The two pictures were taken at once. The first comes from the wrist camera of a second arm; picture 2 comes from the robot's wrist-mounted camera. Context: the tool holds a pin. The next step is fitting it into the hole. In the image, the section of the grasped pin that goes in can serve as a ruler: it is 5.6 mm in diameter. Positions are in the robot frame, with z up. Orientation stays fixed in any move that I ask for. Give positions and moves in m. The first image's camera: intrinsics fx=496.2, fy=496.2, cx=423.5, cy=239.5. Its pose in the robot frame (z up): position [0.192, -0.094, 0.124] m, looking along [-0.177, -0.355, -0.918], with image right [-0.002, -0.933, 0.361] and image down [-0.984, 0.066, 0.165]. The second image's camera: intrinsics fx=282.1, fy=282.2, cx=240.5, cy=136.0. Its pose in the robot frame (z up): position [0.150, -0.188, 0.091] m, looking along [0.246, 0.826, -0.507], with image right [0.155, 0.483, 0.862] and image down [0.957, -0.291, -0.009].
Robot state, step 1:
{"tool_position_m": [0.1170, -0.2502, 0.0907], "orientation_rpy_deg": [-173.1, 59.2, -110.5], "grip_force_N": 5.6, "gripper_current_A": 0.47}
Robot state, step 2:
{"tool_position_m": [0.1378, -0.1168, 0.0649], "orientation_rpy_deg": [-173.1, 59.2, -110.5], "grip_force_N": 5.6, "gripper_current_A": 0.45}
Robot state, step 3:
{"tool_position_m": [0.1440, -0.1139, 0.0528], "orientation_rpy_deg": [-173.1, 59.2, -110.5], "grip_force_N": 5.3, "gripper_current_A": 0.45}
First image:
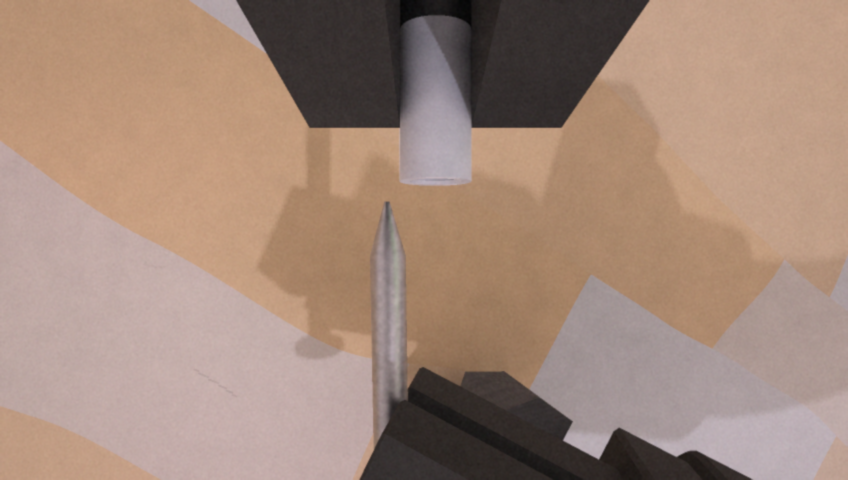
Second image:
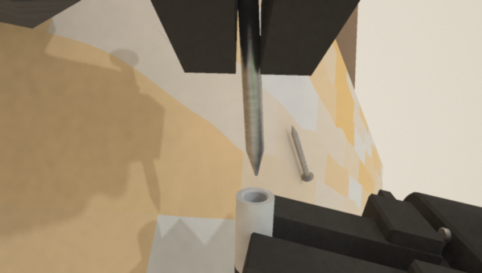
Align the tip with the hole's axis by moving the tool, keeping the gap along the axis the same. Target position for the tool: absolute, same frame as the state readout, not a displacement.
[0.1441, -0.1208, 0.0559]
